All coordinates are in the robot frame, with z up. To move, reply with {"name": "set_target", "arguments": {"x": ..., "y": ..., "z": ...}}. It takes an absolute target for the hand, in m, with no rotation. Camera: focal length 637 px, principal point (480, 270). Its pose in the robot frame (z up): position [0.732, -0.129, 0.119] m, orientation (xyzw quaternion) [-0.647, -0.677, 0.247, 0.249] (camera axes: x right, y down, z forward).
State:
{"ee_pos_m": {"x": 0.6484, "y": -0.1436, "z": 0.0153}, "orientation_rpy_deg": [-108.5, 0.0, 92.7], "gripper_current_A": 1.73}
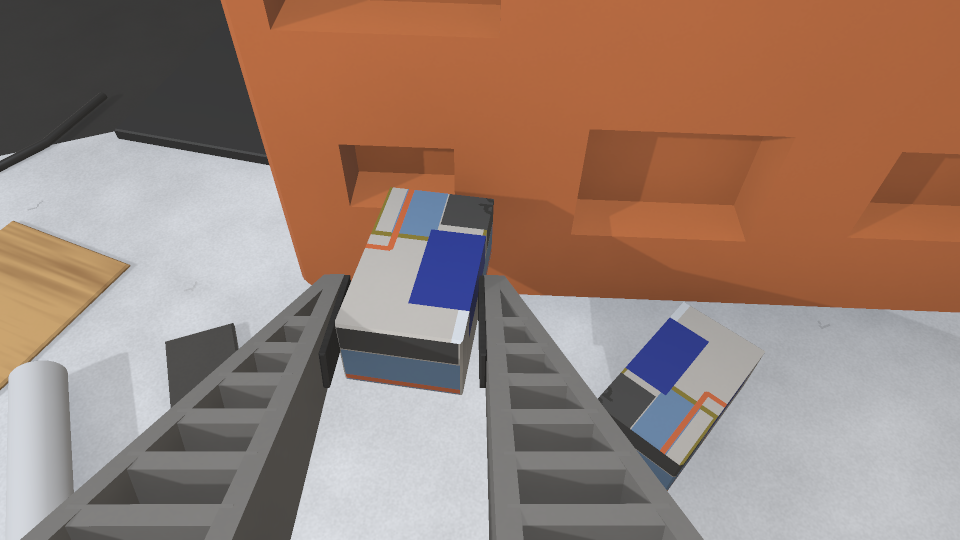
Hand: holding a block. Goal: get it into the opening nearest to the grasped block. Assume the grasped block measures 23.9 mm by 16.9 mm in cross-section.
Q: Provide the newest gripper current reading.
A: 1.73 A
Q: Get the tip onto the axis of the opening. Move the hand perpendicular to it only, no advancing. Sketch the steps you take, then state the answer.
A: Now at {"x": 0.6484, "y": -0.1436, "z": 0.0153}
Move by {"x": 0.0000, "y": -0.0108, "z": 0.0053}
x: 0.6484 + 0.0000 = 0.6484
y: -0.1436 - 0.0108 = -0.1544
z: 0.0153 + 0.0053 = 0.0206
=> {"name": "set_target", "arguments": {"x": 0.6484, "y": -0.1544, "z": 0.0206}}
